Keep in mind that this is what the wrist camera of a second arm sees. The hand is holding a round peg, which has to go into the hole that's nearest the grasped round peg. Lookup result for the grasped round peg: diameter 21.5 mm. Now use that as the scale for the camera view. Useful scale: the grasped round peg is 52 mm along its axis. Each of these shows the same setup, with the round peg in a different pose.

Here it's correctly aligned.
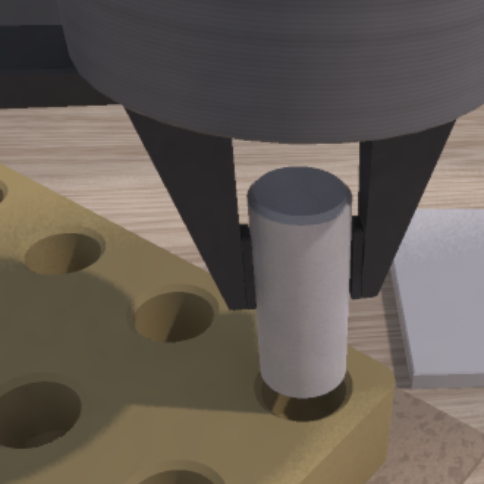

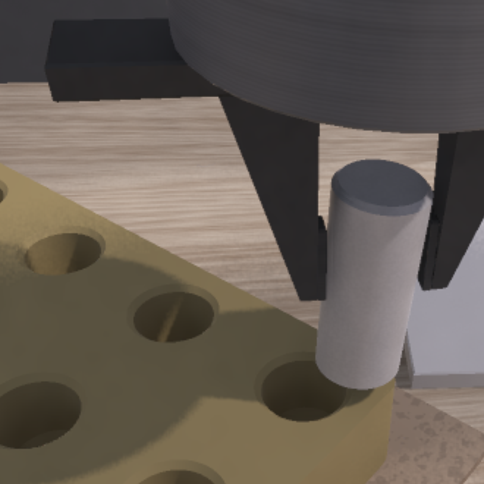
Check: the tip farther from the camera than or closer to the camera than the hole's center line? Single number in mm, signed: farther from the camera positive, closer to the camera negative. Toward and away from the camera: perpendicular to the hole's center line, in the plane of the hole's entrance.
+2.3
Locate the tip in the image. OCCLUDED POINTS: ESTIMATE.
[357, 363]
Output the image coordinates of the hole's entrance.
[303, 385]
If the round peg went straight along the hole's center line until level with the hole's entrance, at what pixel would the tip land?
[356, 379]

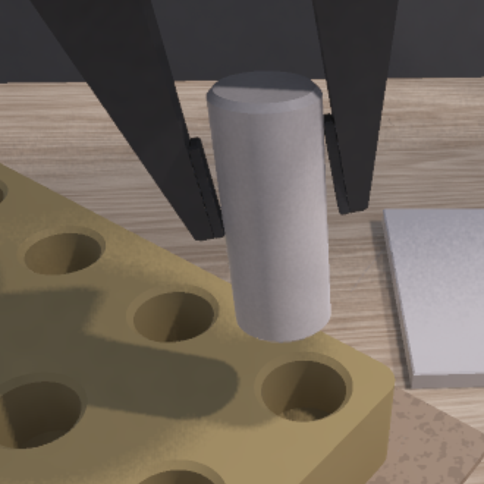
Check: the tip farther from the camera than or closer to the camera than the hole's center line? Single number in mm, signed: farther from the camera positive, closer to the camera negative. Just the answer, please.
-3.3
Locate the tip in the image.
[284, 318]
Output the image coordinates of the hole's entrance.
[303, 385]
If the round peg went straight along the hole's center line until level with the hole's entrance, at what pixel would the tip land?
[287, 395]

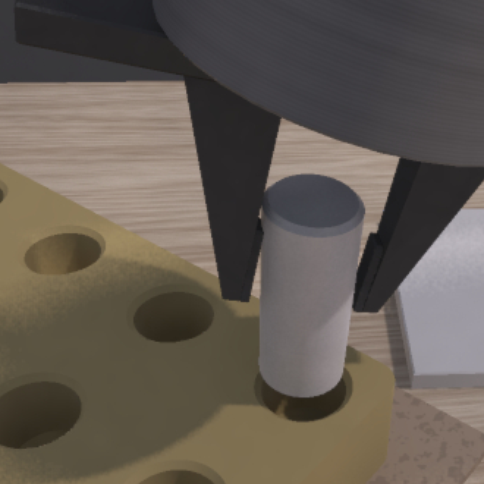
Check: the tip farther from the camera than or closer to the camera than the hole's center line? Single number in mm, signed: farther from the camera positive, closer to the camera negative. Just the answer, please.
+3.0
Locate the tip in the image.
[301, 369]
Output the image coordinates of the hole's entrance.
[303, 385]
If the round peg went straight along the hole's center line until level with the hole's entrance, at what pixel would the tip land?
[301, 377]

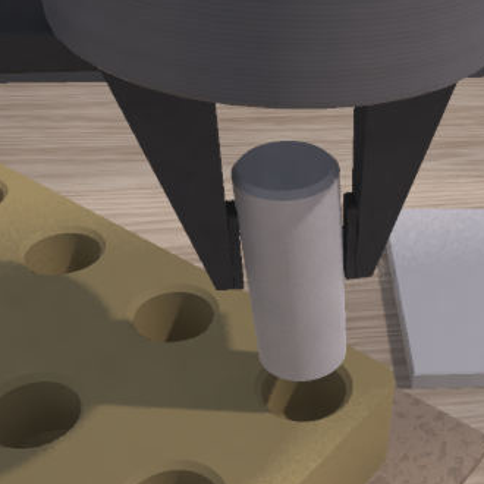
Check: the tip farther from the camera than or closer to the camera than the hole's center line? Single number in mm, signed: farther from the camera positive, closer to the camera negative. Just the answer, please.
+0.1
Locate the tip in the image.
[303, 353]
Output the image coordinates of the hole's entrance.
[303, 385]
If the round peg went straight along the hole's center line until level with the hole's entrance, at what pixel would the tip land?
[303, 384]

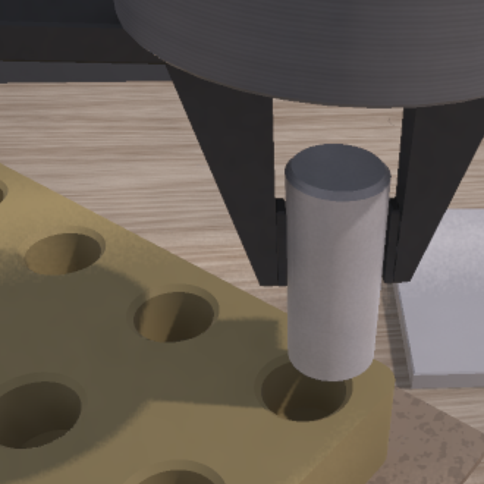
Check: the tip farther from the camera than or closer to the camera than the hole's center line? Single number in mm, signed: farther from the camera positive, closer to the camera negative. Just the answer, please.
+1.0
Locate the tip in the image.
[331, 354]
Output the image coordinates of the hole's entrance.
[303, 385]
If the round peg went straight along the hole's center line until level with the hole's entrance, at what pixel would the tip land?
[330, 382]

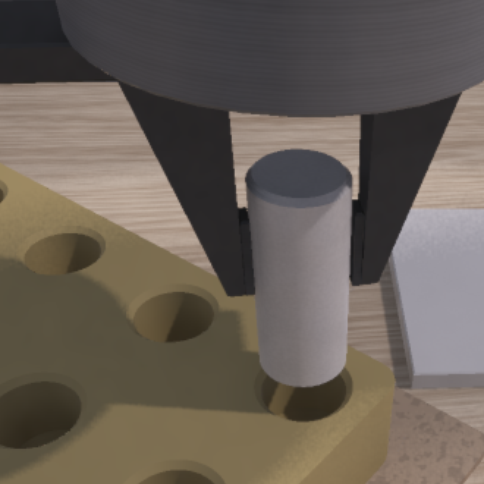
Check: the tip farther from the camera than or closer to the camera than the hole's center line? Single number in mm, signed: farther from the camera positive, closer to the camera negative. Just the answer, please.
0.0
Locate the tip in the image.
[303, 359]
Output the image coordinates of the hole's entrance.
[303, 385]
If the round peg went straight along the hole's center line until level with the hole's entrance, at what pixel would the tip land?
[303, 385]

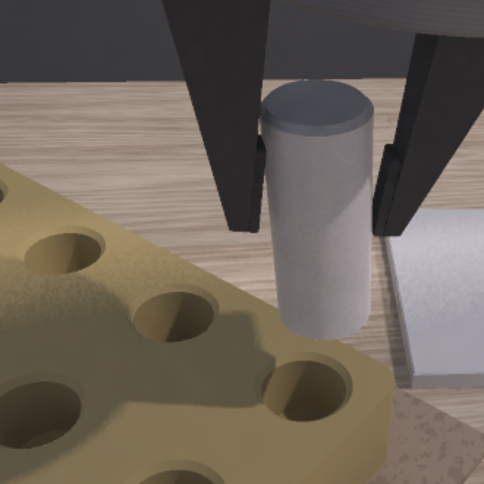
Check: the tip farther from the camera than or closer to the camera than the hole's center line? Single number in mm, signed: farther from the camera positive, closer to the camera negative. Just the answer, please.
+0.7
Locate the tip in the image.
[324, 313]
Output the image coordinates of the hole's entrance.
[303, 385]
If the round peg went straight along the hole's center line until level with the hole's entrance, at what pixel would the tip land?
[324, 383]
